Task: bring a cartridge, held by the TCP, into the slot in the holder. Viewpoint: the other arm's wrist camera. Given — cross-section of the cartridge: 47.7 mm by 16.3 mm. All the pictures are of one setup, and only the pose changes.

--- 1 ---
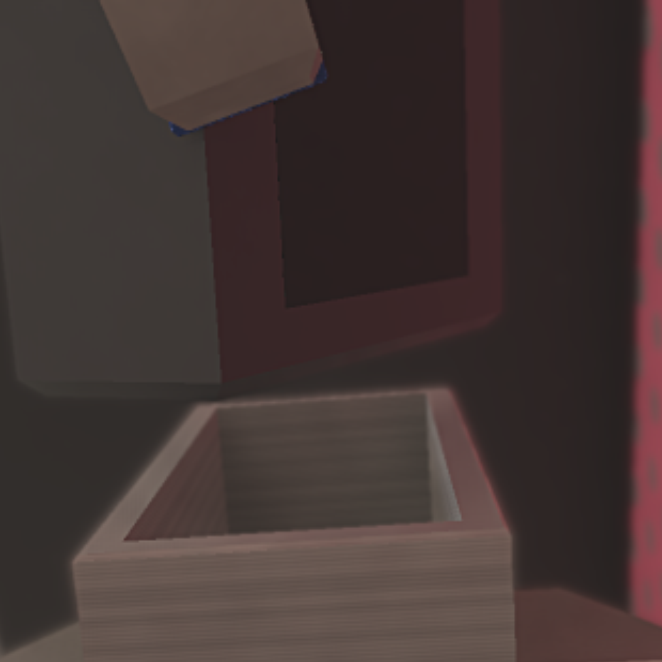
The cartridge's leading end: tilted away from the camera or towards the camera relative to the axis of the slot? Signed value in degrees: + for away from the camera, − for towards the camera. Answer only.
-1
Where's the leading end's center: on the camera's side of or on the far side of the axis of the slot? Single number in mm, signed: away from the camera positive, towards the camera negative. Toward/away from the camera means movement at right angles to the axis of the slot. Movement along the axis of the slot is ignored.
-3.1
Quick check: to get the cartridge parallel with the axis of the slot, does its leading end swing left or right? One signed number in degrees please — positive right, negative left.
1
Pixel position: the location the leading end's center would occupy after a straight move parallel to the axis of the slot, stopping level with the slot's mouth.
(306, 457)

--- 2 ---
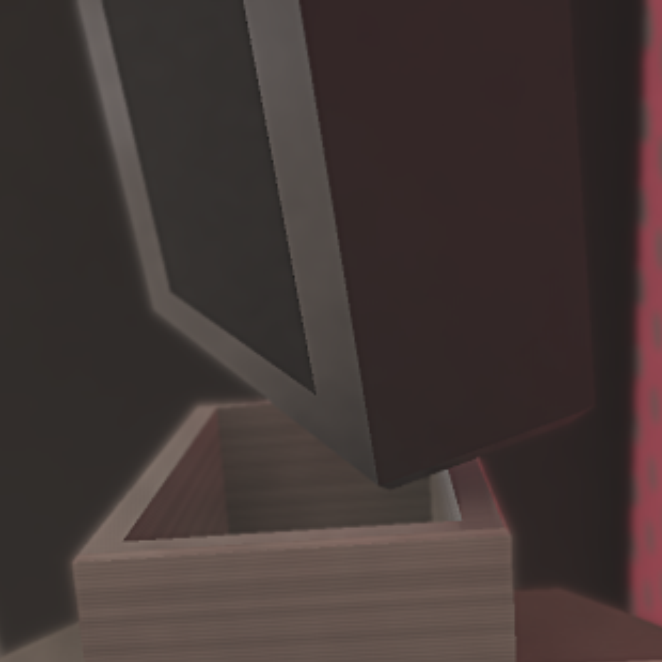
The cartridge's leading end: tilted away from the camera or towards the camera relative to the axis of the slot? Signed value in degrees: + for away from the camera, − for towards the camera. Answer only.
14
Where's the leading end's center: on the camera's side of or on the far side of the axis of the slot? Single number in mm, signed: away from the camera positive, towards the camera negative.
-1.3
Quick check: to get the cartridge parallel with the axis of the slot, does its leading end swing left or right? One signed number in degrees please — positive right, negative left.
-6
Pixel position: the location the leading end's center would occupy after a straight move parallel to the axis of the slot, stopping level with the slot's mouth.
(344, 450)

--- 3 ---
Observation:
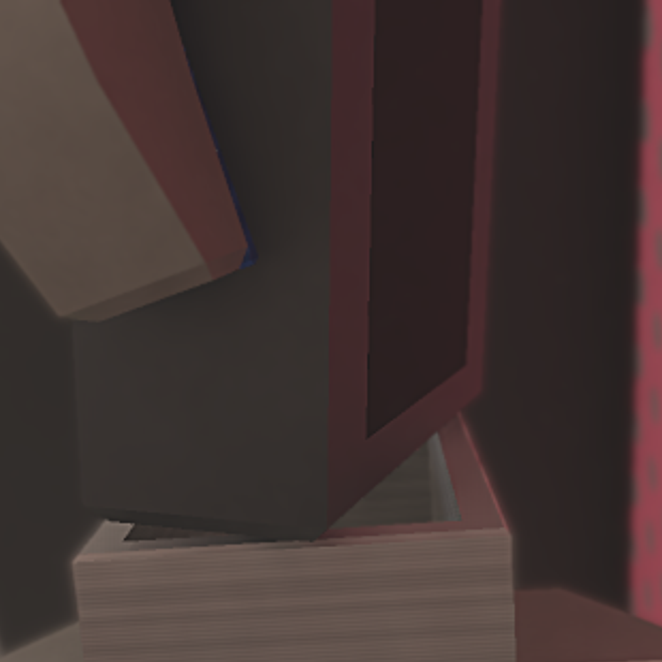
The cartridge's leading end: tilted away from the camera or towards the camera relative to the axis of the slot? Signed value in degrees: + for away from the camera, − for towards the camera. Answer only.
2
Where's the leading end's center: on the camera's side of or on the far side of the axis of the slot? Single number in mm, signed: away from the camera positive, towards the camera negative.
-6.6
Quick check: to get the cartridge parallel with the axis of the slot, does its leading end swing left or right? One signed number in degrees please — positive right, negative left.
5
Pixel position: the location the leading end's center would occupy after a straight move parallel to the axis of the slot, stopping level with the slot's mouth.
(320, 465)

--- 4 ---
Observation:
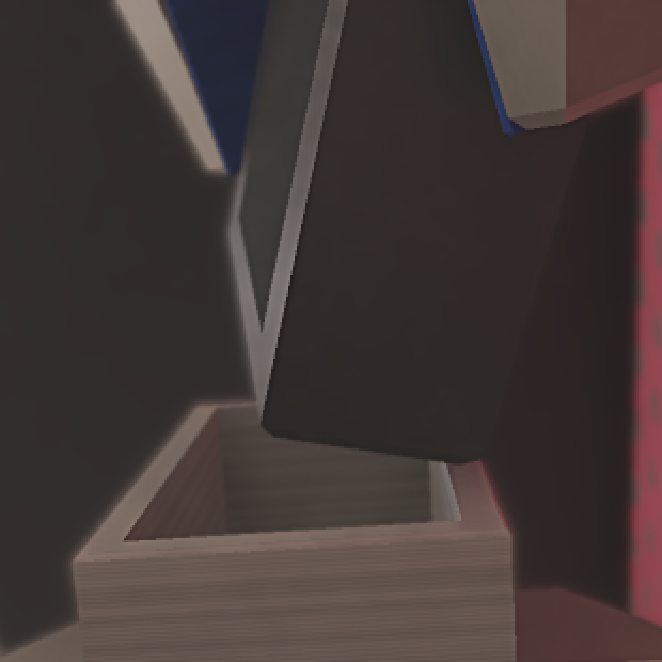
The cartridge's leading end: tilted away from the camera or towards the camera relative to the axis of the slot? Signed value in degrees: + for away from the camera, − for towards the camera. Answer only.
13
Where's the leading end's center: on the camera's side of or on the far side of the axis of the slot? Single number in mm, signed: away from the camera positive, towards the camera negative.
6.6
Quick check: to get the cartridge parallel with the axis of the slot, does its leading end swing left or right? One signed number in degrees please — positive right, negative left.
16
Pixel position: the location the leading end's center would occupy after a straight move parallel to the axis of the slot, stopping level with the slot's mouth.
(337, 433)

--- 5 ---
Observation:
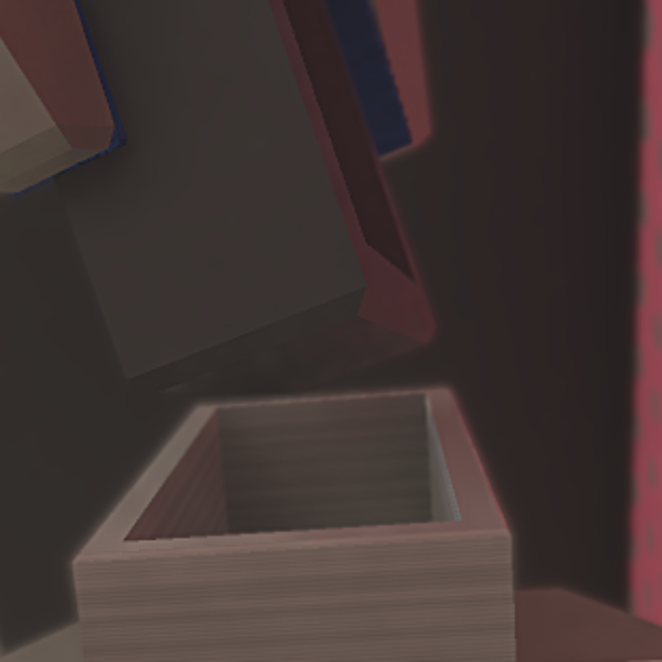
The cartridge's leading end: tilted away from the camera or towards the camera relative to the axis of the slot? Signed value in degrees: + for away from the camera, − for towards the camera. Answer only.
-12
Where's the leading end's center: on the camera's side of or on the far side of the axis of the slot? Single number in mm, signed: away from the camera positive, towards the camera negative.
-2.4
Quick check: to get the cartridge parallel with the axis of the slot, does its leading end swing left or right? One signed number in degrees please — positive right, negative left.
-15
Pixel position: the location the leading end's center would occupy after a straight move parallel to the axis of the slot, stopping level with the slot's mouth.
(326, 454)

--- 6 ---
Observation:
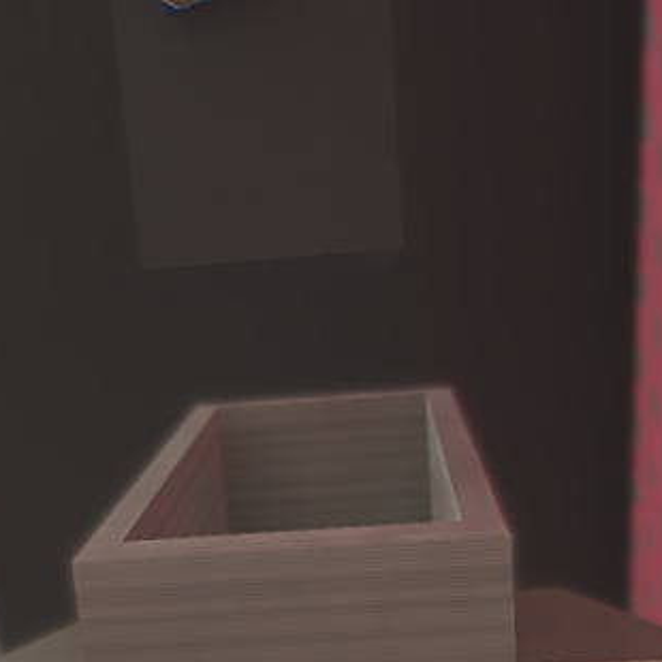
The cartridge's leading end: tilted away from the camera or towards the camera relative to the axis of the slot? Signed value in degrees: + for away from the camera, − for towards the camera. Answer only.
0
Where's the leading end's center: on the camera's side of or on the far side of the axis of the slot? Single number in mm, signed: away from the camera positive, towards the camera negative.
0.0
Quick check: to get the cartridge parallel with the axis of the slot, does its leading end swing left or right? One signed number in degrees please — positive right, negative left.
0
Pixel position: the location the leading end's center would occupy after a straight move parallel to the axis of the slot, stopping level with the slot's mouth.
(308, 449)

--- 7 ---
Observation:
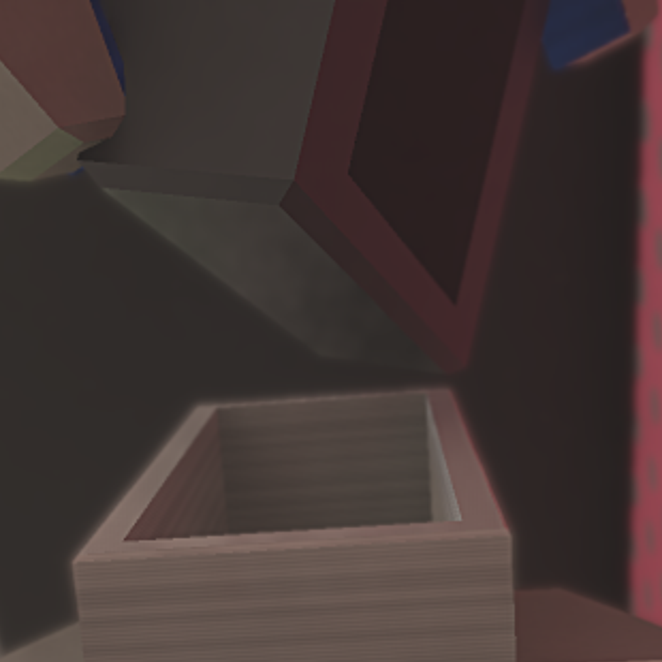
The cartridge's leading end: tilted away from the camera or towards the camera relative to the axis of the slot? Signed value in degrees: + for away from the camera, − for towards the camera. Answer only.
-18
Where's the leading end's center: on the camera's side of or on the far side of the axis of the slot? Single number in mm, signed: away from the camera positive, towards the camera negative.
3.2
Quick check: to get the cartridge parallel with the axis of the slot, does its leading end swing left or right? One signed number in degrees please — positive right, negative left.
17
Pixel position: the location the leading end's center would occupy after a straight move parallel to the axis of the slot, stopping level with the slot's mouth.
(314, 442)

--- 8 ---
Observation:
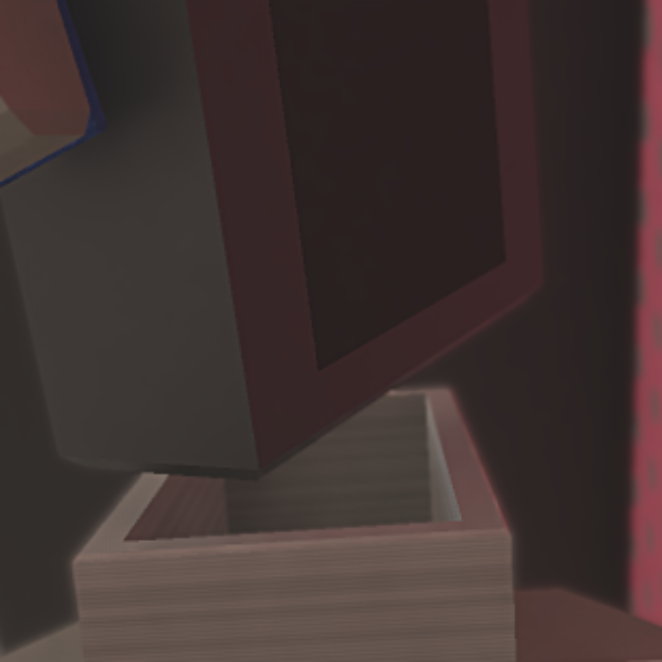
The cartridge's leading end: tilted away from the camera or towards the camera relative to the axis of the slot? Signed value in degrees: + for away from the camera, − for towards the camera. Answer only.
7
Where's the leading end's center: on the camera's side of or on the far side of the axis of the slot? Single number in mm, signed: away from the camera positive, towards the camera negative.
-4.4
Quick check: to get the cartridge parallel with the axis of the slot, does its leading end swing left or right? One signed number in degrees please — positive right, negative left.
-3
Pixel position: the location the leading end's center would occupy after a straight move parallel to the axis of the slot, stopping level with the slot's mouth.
(342, 457)
